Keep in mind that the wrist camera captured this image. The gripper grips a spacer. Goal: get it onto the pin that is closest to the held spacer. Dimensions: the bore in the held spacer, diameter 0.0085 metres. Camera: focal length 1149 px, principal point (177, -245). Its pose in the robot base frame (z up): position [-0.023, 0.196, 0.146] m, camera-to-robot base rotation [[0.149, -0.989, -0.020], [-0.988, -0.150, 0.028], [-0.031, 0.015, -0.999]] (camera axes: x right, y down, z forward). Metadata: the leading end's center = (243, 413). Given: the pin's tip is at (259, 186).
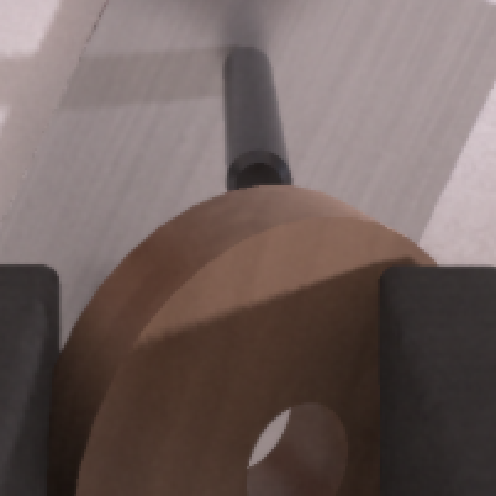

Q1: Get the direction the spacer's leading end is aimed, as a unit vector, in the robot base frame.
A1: [-0.10, 0.48, -0.87]

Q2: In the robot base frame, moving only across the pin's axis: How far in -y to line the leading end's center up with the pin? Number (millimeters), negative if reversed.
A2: 3

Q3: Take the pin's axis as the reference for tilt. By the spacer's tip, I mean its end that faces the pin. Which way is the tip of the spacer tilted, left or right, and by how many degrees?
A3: Left, 29.2 degrees

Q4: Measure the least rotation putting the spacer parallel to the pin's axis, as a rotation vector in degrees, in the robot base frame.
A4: [-29, -6, 0]

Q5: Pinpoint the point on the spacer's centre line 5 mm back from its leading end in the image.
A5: (279, 446)

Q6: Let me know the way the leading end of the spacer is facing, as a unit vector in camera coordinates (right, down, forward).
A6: [-0.46, 0.02, 0.89]

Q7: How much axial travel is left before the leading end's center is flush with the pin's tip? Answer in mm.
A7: 44 mm

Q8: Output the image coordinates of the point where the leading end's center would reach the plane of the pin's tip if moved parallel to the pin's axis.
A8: (233, 188)

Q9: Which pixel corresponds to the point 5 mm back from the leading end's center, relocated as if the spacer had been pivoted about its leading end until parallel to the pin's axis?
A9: (245, 453)
